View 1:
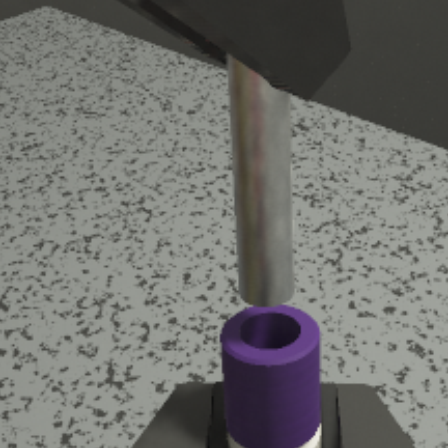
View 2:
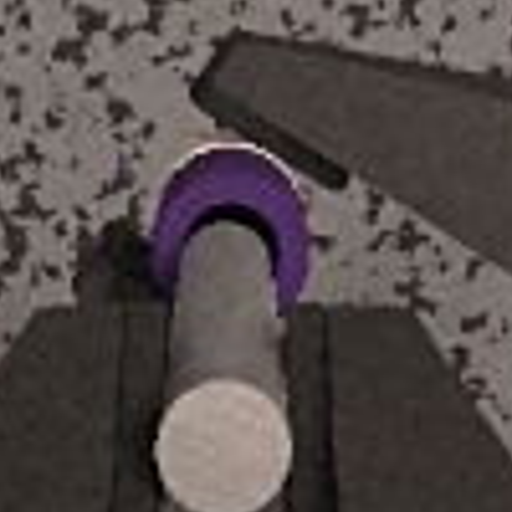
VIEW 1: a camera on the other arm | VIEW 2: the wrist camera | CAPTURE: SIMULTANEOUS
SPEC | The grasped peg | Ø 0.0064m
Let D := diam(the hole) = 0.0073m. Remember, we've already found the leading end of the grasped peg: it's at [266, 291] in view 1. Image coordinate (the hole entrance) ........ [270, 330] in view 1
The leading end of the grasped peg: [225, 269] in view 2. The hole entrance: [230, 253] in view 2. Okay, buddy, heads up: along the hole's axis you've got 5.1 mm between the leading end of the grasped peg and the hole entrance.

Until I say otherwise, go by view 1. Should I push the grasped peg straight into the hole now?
Yes. It's lined up and straight, so push it straight in.
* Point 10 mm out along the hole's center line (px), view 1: [267, 255]
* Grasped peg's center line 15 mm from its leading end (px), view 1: [262, 172]
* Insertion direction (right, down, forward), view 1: [0.02, 0.93, 0.37]
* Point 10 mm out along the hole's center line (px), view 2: [230, 283]
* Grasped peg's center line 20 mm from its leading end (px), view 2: [224, 341]
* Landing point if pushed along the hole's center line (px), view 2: [225, 254]
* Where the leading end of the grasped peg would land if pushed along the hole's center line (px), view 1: [268, 328]

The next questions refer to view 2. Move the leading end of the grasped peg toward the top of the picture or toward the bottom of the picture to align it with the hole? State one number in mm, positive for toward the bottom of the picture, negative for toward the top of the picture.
0.0

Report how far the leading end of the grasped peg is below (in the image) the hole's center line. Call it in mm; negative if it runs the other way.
0.0
